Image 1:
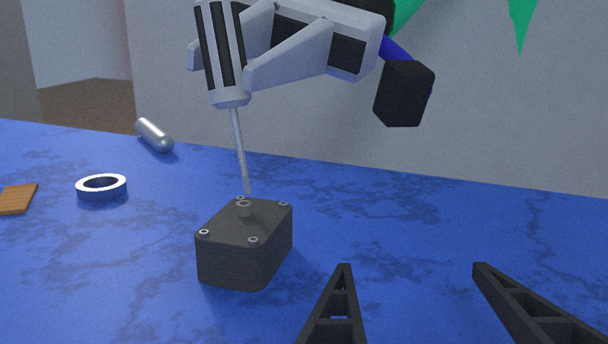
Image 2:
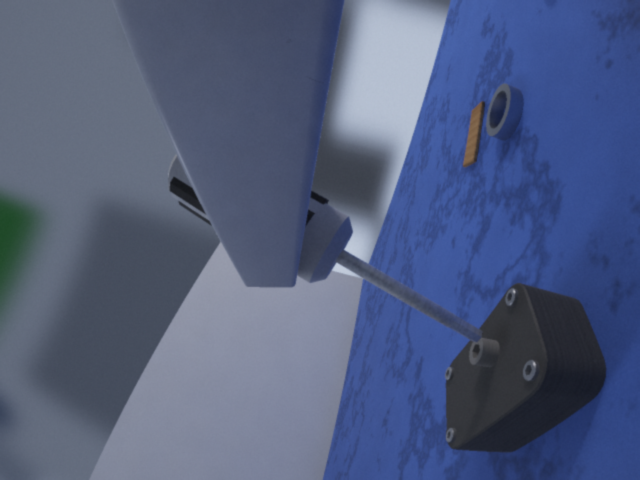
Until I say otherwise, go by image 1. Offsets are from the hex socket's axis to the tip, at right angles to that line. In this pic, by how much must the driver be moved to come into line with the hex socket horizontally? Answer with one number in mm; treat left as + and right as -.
+2.3 mm
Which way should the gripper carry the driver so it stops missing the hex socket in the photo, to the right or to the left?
It should carry it to the left.
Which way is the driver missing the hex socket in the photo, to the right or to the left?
It's missing it to the right.
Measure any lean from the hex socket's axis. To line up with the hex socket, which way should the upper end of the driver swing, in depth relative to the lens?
Toward the lens
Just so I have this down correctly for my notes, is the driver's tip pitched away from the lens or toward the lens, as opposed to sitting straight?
Toward
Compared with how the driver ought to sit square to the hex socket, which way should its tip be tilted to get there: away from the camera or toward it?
Away from the camera
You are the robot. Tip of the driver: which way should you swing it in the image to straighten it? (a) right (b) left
b
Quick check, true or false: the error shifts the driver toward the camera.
False
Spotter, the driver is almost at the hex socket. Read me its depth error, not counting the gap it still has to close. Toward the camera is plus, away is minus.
-5.6 mm
